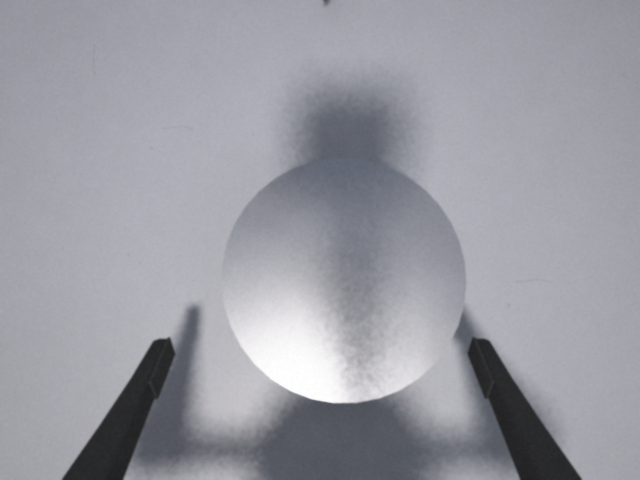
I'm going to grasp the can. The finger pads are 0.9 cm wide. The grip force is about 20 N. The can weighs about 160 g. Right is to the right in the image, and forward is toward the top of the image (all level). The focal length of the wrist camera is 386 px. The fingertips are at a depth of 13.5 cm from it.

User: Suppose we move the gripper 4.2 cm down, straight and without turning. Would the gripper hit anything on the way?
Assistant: Yes
